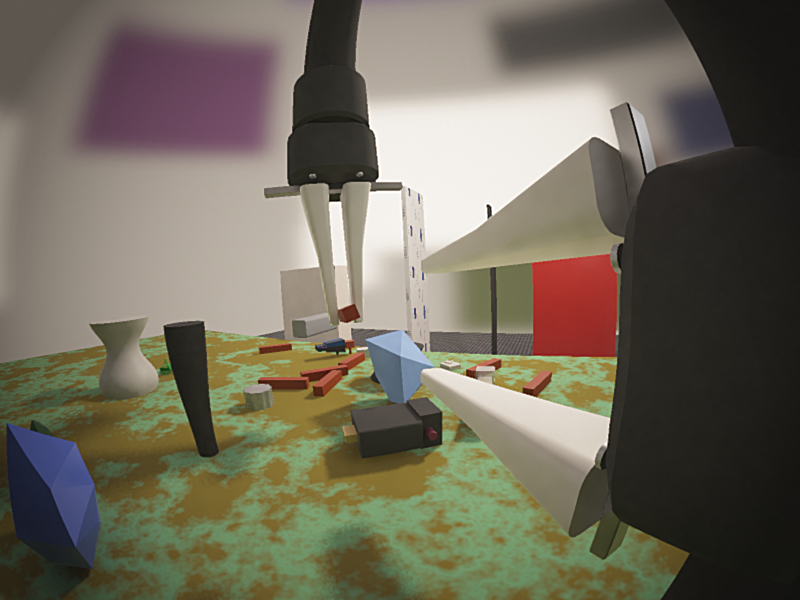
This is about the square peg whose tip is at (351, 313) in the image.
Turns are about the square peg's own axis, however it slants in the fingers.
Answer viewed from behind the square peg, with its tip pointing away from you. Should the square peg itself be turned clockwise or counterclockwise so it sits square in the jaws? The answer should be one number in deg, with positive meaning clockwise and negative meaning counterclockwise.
-17
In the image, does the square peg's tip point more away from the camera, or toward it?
Toward
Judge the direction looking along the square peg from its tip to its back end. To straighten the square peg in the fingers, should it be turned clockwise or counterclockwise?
Clockwise
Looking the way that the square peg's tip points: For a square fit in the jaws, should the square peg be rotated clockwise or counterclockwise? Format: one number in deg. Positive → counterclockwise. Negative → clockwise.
17
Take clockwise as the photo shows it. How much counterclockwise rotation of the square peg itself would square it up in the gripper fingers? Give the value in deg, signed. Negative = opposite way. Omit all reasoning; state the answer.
-17
